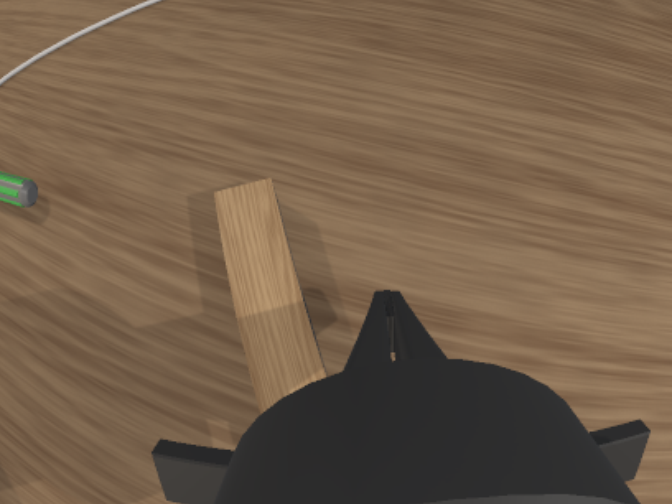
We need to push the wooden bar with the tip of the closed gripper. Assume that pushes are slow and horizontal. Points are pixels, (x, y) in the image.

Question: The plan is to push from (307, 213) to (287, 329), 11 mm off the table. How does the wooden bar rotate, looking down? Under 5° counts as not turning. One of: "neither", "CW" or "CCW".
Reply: neither
